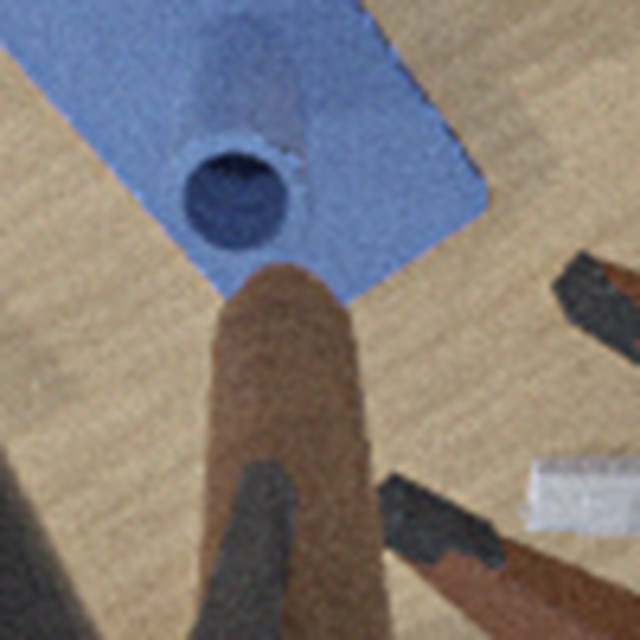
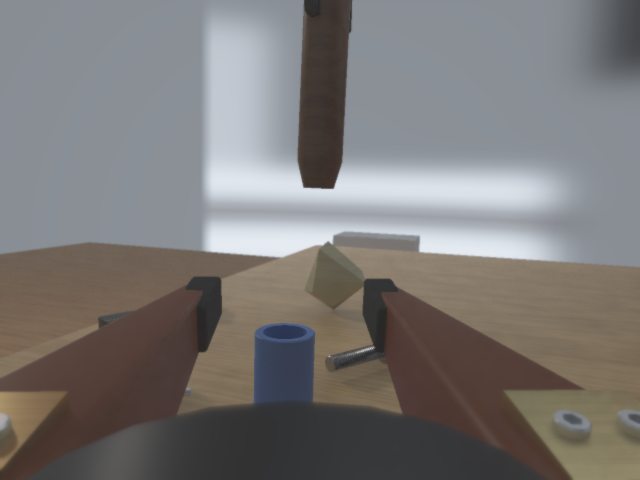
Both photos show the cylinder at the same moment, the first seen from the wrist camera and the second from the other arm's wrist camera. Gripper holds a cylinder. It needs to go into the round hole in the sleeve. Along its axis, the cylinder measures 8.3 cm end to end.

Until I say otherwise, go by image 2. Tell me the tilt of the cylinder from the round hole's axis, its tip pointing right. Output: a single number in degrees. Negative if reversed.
-1
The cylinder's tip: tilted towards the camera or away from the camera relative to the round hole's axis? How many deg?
towards, 1°
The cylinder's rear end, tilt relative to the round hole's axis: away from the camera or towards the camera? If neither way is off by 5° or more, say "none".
none
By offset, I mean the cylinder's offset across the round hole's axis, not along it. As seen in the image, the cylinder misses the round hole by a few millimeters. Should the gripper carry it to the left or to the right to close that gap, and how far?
To the left, 12.0 mm
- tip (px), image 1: [284, 304]
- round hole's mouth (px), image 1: [236, 202]
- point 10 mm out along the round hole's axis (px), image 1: [235, 226]
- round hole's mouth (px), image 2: [285, 331]
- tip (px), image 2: [318, 188]
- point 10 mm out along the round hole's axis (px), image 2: [285, 307]
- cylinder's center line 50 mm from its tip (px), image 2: [324, 56]
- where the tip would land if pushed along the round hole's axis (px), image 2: [314, 332]
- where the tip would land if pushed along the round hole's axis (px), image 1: [279, 148]
